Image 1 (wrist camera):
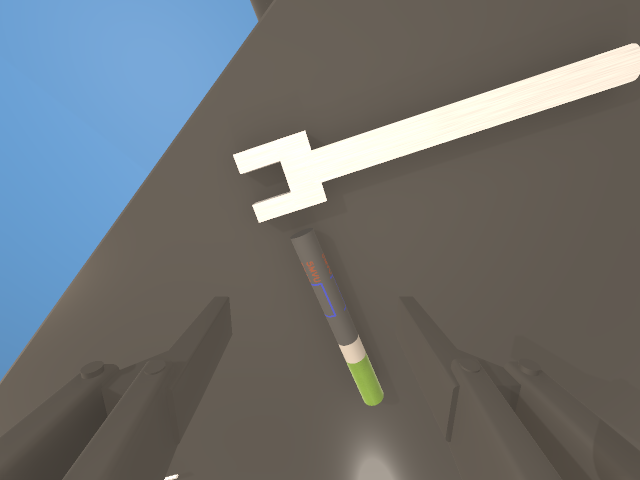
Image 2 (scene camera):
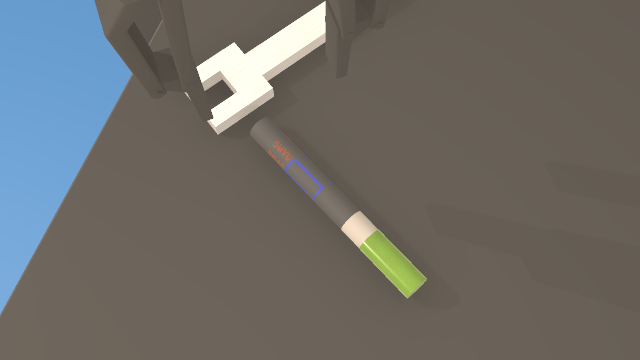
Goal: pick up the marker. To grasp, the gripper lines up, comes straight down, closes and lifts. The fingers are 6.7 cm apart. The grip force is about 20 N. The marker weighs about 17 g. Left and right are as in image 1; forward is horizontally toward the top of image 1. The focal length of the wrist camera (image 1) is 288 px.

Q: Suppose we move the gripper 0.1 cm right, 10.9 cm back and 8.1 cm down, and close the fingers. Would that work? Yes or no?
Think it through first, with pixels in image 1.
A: Open fingertips: (272, 387) and (359, 387)
Their height above the table: 0.4 cm
Way in: a finger hits the marker at (368, 389).
Answer: No

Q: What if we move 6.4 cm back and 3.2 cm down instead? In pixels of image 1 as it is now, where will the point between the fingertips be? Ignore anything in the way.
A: (314, 387)

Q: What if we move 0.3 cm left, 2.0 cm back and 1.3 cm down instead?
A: (307, 339)

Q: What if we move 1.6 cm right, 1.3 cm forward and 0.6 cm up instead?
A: (357, 292)

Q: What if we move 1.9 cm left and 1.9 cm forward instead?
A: (263, 273)

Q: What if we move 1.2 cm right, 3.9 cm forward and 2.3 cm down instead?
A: (341, 211)

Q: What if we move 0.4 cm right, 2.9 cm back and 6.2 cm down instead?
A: (321, 306)

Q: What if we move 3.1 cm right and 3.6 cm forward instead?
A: (396, 229)
